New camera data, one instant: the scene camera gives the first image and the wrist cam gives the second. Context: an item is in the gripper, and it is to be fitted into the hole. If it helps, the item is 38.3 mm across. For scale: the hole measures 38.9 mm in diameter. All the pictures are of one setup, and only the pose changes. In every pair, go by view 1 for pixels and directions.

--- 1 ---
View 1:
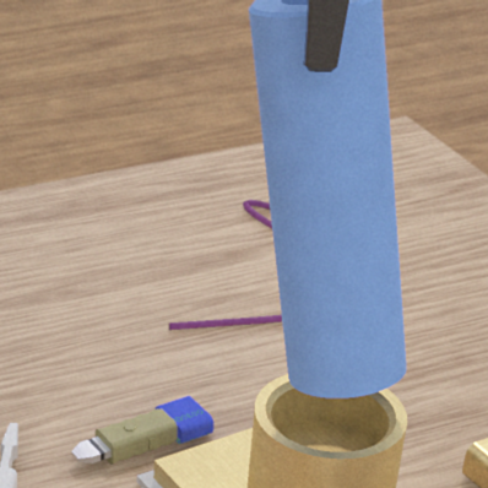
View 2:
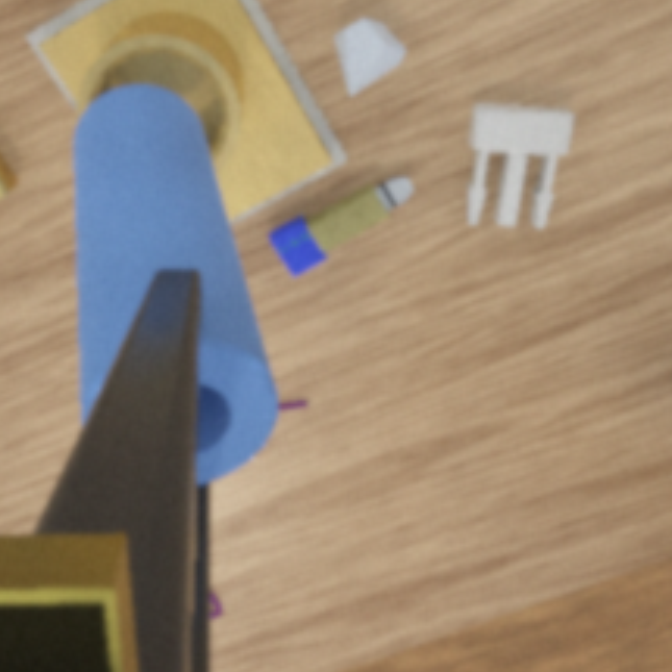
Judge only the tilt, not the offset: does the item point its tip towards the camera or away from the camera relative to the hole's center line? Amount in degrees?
8 degrees towards
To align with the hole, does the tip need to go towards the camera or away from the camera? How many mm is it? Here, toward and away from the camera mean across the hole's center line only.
5.6 mm towards
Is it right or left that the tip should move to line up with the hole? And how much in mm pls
3.5 mm left
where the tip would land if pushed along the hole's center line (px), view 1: x=342, y=404
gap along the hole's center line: 12.9 mm

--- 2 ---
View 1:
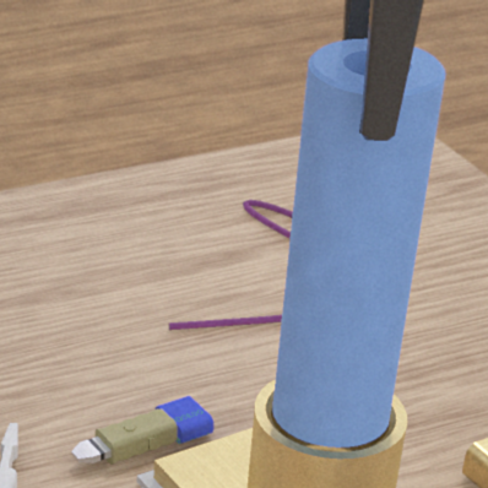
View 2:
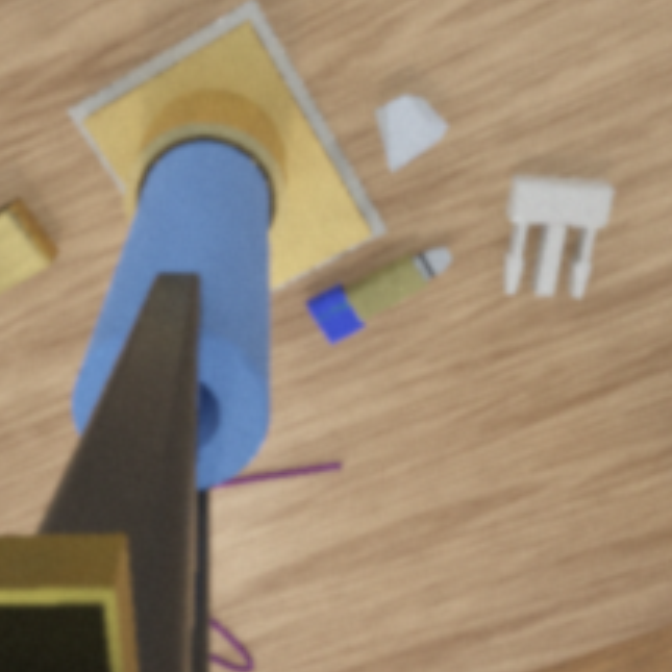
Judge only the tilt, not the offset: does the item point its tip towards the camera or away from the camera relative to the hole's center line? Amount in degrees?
0 degrees
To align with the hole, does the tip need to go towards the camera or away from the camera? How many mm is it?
0.0 mm
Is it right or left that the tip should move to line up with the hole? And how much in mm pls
0.0 mm
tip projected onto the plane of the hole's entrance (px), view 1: x=330, y=412
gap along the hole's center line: 0.2 mm

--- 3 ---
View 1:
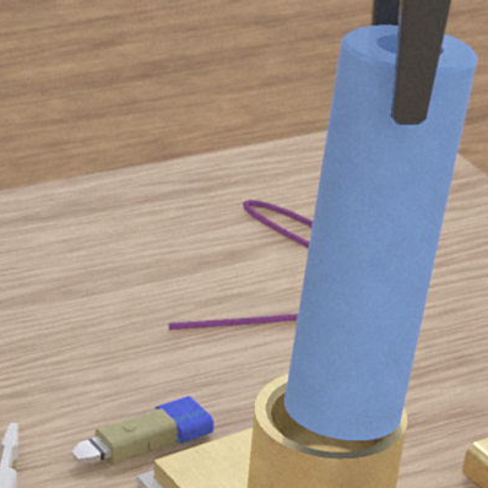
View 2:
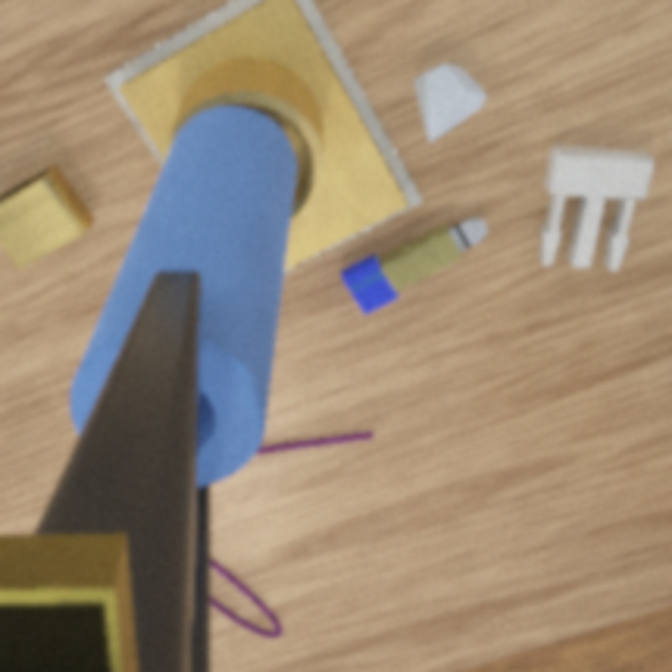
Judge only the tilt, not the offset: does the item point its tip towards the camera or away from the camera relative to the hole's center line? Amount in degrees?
5 degrees towards
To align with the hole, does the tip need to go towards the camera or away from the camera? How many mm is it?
2.2 mm away
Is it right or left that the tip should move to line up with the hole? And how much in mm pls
3.7 mm left
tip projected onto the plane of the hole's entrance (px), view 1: x=341, y=417
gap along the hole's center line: 3.8 mm

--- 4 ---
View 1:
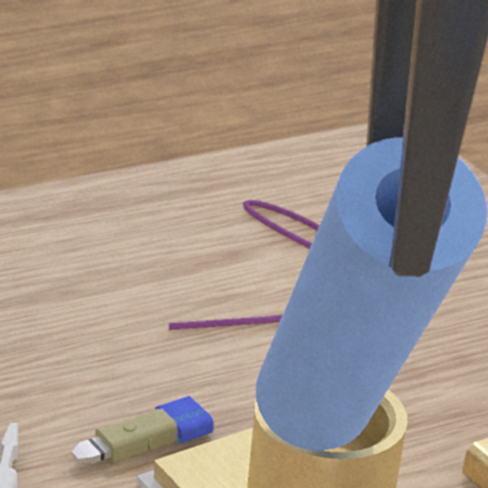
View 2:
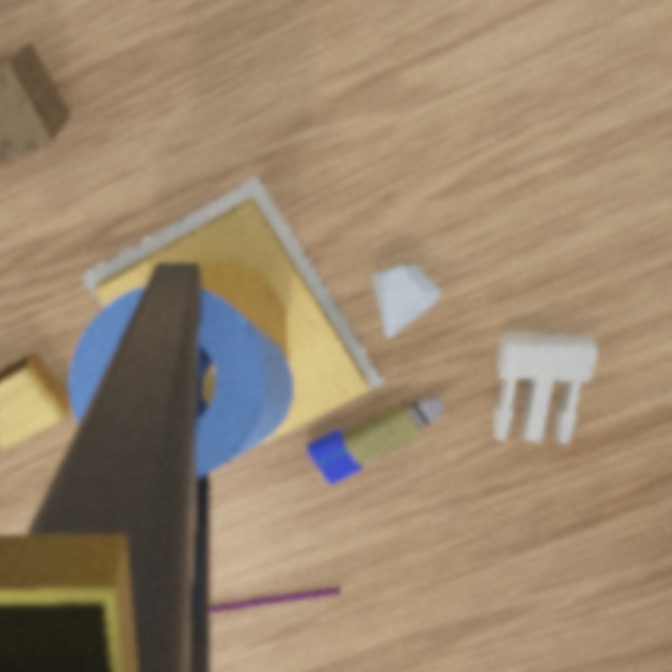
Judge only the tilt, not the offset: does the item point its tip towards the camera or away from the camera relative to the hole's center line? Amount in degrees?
30 degrees away
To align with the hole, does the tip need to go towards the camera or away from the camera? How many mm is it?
5.8 mm away
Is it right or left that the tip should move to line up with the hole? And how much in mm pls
6.0 mm right
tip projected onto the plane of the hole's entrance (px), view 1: x=311, y=420
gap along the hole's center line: 10.0 mm

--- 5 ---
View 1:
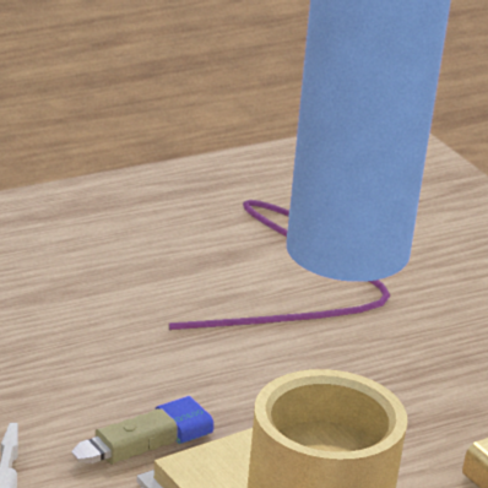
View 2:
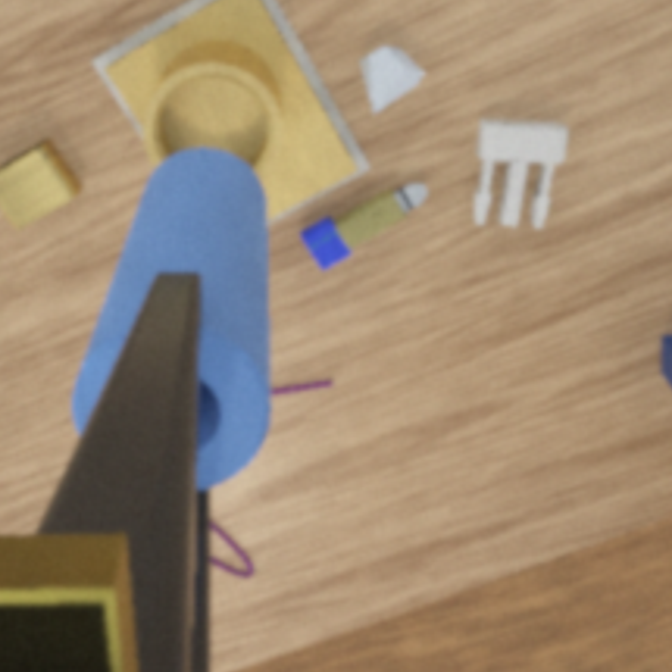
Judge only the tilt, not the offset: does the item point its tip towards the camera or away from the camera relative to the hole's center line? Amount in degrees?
1 degree away
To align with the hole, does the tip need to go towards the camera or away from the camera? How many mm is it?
7.4 mm towards
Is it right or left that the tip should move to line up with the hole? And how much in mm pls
1.4 mm right
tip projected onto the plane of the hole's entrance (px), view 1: x=328, y=399
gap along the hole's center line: 57.2 mm

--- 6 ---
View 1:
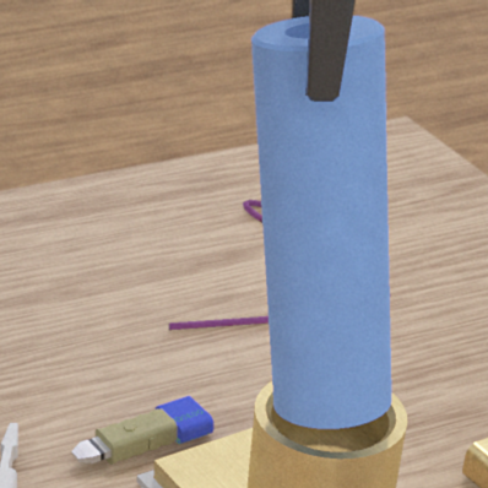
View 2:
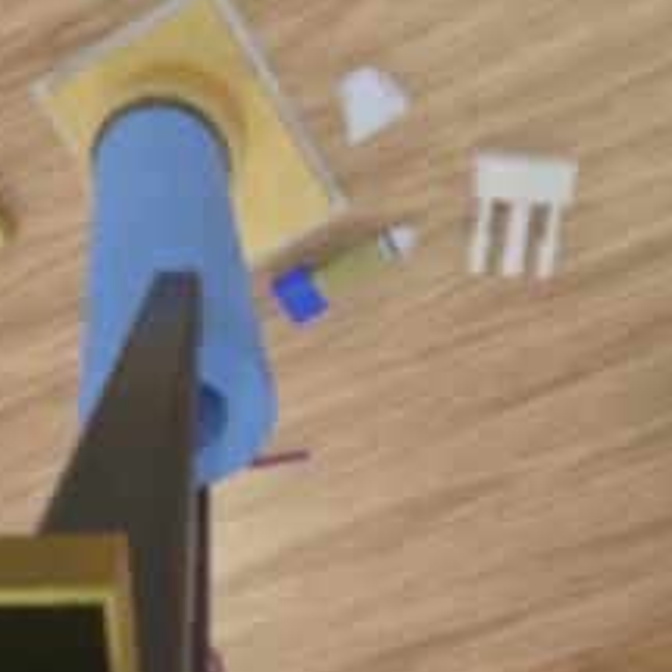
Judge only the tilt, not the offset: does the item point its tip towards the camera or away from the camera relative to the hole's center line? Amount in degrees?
8 degrees towards
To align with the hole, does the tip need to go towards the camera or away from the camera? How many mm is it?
0.0 mm
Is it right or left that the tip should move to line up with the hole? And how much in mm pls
0.1 mm left
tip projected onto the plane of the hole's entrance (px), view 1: x=330, y=412
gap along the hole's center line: 4.6 mm
